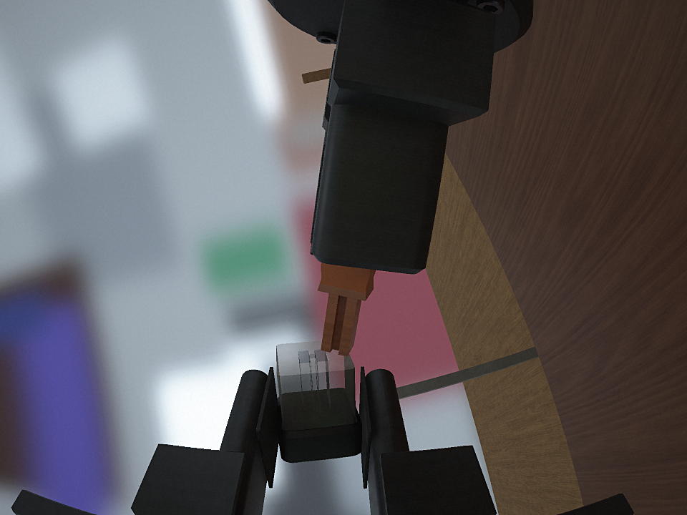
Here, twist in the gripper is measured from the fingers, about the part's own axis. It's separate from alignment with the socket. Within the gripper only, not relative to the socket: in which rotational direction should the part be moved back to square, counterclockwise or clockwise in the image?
Counterclockwise
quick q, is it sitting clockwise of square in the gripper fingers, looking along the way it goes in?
yes
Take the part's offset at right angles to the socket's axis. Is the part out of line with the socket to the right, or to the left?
right
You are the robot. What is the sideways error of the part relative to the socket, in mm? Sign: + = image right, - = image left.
+5.5 mm
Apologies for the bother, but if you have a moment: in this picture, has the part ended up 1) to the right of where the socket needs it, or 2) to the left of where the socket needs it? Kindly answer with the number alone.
1
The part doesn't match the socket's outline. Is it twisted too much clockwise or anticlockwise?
clockwise
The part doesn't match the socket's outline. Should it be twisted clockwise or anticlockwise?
anticlockwise
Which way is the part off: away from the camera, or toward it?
toward
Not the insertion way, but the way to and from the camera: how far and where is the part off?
3.7 mm too close to the camera
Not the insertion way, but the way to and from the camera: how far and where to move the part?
3.7 mm farther from the camera
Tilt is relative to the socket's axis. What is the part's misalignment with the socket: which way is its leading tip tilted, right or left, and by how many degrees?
Left, 10.2 degrees
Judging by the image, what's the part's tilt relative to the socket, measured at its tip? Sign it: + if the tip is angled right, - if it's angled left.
-10.2°
